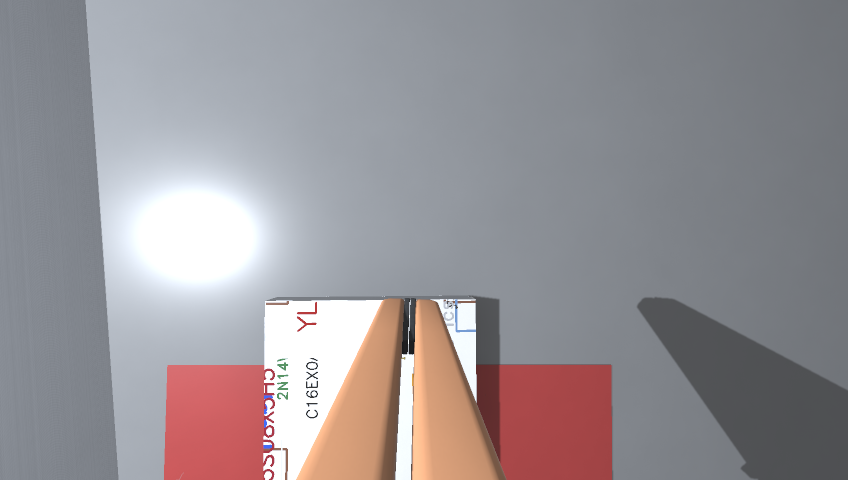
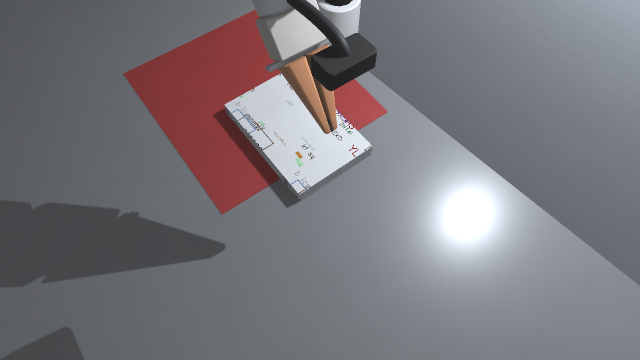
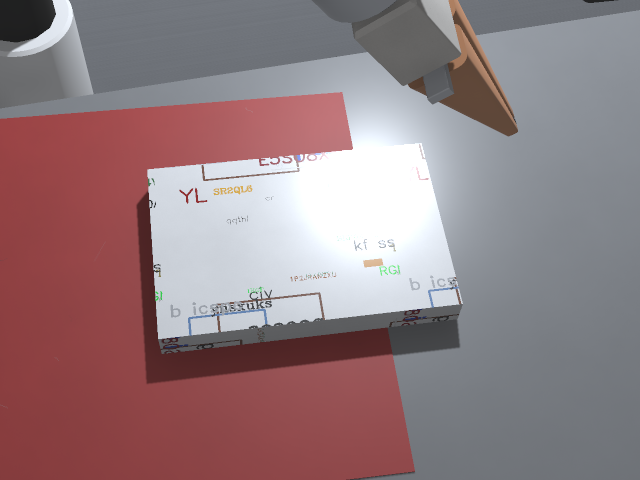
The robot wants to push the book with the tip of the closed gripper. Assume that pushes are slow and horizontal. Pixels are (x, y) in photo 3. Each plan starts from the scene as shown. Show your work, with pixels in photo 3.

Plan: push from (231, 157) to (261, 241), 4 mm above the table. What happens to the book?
Center of mass: (298, 242)
Looking along the push, its line passes 25 mm right of the center of mass.
Pushing on the right turns it counterclockwise.
Answer: It slides, and turns counterclockwise by about 25° (seen from above).

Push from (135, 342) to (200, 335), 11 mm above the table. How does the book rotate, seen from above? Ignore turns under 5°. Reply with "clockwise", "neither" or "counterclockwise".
Center of mass: (298, 242)
Looking along the push, its line passes 67 mm right of the center of mass.
Pushing on the right turns it counterclockwise.
Answer: counterclockwise

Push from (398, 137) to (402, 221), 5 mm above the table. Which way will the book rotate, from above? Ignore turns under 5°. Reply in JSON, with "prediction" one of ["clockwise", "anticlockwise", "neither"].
Center of mass: (298, 242)
Looking along the push, its line passes 80 mm left of the center of mass.
Pushing on the left turns it clockwise.
Answer: {"prediction": "clockwise"}

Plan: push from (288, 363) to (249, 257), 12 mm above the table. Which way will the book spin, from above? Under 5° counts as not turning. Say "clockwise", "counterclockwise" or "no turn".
Center of mass: (298, 242)
Looking along the push, its line passes 39 mm left of the center of mass.
Pushing on the left turns it clockwise.
Answer: clockwise

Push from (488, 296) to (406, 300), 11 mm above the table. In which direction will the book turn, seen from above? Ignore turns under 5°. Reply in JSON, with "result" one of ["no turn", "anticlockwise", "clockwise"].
Center of mass: (298, 242)
Looking along the push, its line passes 52 mm left of the center of mass.
Pushing on the left turns it clockwise.
Answer: {"result": "clockwise"}
